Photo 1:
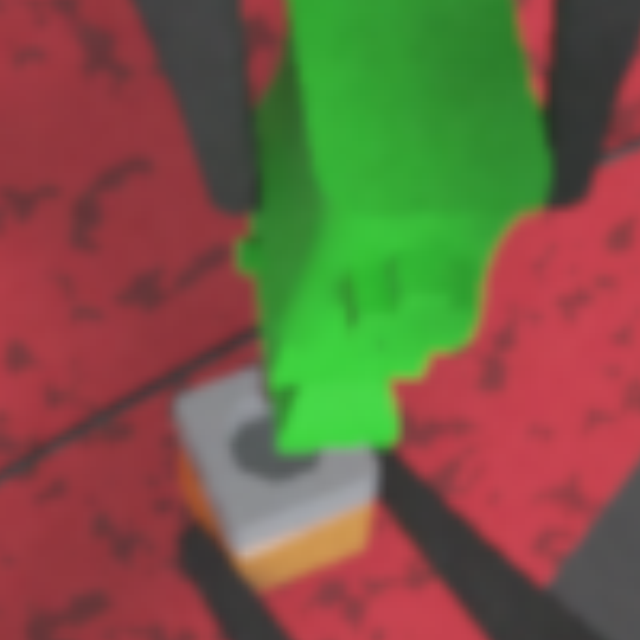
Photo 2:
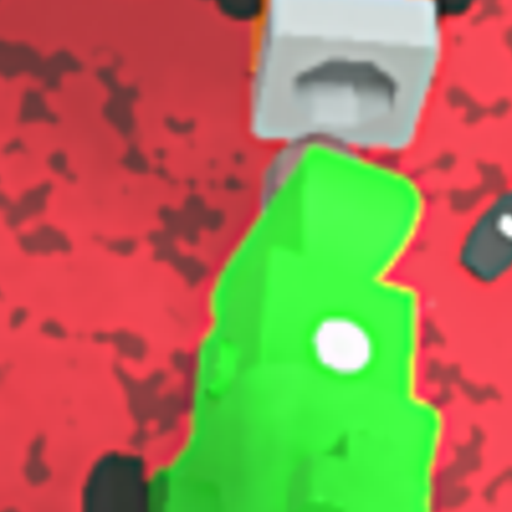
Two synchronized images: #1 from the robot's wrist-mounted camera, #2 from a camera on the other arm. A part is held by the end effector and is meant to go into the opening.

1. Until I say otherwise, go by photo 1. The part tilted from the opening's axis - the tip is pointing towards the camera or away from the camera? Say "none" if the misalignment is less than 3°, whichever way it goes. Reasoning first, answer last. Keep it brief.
If it were straight, the part would be seen about 27° from end-on
It's seen about 27° from end-on
Its tail end leans 27 - 27 = 0°
Answer: none
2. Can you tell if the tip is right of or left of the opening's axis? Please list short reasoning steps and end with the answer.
Tip at (301, 394), opening at (276, 435)
Gap along the axis ≈ 8.5 mm
Pushed straight in, it lands at (299, 426)
Its miss has a component of 22.0 px right
Scale that way ≈ 8.62 px/mm
Offset = 22.0 / 8.62 = 2.6 mm
Answer: right
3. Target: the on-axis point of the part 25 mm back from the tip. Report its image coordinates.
(337, 289)
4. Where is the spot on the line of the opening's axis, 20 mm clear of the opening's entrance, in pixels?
(280, 355)
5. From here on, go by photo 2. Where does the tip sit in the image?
(319, 150)
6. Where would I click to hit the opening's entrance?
(343, 93)
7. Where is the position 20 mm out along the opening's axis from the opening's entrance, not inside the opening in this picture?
(349, 238)
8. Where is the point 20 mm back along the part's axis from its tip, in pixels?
(307, 296)
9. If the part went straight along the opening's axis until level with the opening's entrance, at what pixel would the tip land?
(318, 91)
